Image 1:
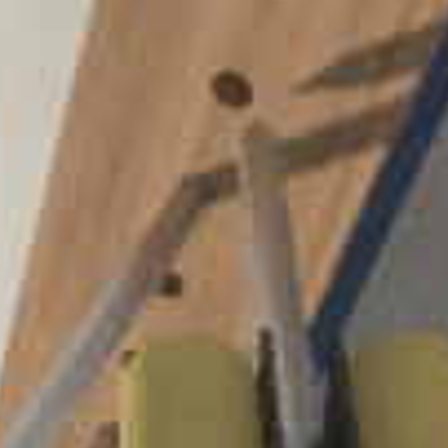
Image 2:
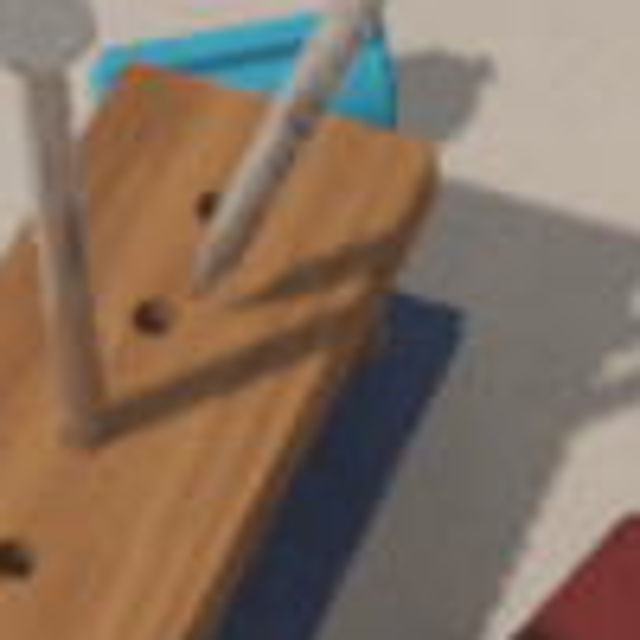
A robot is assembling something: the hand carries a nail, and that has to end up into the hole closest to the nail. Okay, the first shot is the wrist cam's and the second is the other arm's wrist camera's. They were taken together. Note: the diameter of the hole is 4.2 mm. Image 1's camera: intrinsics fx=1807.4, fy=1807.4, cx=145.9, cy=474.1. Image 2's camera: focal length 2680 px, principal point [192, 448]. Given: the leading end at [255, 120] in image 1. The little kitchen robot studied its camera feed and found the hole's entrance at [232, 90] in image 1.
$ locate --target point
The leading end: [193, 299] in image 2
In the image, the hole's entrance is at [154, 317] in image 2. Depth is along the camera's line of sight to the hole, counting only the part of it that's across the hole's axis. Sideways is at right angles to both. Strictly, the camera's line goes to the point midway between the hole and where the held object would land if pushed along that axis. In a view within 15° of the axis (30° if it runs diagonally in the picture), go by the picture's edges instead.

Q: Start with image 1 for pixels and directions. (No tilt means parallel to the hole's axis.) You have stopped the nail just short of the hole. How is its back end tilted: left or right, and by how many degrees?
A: Right, 15°

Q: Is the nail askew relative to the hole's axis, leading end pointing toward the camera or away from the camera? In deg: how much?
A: Away, 22°

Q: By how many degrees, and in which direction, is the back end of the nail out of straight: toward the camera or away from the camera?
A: 22°, toward the camera

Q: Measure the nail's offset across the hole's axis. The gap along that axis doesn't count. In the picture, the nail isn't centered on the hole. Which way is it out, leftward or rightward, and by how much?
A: Rightward, 3 mm

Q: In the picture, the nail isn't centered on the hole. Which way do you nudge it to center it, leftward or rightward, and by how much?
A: Leftward, 3 mm

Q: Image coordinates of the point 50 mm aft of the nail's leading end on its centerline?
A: [291, 422]

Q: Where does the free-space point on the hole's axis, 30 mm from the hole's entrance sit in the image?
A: [94, 288]

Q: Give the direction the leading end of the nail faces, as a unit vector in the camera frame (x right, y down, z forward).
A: [0.00, -0.57, 0.82]

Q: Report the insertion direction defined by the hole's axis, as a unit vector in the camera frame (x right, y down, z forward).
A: [0.41, -0.67, 0.62]

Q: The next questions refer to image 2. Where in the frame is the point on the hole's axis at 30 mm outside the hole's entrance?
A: [131, 60]

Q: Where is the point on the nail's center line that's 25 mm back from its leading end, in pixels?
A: [319, 71]

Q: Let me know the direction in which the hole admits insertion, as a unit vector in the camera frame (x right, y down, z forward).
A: [0.05, 0.60, 0.80]

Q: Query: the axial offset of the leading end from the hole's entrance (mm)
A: 3 mm

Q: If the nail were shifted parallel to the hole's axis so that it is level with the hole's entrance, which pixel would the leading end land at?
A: [195, 324]

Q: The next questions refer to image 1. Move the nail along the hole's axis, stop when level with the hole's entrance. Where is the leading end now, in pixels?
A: [267, 102]
